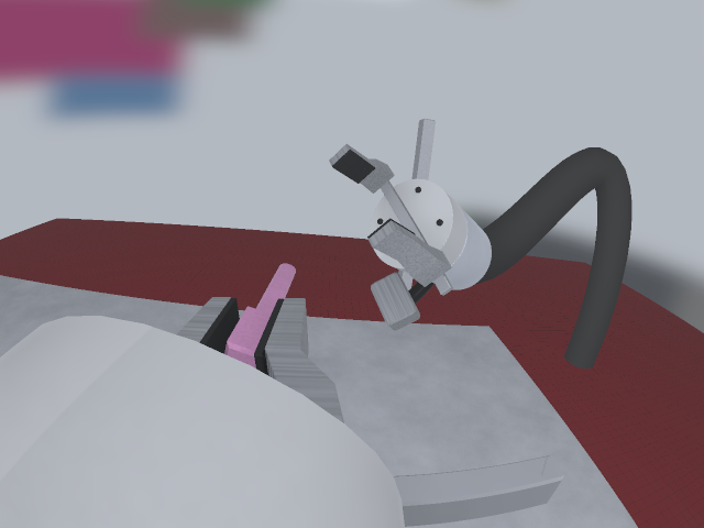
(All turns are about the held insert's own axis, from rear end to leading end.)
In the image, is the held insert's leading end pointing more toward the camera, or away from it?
Away
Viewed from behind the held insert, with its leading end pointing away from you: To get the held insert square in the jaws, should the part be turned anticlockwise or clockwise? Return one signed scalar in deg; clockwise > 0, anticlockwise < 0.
-19.8
